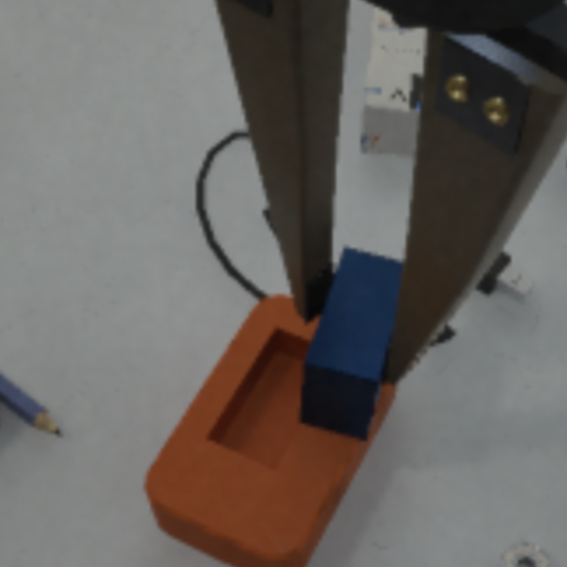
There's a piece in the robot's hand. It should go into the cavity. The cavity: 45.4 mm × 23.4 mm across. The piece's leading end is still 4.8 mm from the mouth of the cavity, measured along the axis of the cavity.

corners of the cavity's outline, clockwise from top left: (276, 326), (342, 354), (275, 470), (205, 438)
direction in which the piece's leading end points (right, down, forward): [-0.03, 0.46, 0.89]
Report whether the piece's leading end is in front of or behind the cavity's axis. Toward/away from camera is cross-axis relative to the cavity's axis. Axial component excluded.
behind
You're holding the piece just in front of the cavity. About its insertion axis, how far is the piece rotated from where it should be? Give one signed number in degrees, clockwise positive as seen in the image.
-10.6°
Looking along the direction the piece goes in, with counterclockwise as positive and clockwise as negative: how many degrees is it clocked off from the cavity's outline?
10.6°
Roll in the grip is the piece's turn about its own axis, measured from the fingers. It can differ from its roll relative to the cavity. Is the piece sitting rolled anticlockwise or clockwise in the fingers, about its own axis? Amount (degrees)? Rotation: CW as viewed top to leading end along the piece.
anticlockwise, 26.3 degrees
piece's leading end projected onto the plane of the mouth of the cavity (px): (350, 382)
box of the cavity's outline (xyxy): [205, 326, 342, 470]
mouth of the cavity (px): (275, 395)
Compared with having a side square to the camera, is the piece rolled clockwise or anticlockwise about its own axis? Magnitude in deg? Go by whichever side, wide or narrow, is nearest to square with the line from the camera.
clockwise, 6.8 degrees
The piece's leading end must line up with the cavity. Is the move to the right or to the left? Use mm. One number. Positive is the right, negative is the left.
-22.7
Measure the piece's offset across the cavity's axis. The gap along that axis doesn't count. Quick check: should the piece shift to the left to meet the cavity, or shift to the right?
It should shift to the left.
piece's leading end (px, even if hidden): (350, 374)
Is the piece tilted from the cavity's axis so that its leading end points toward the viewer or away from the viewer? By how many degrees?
toward, 0.1 degrees
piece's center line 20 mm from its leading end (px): (356, 337)
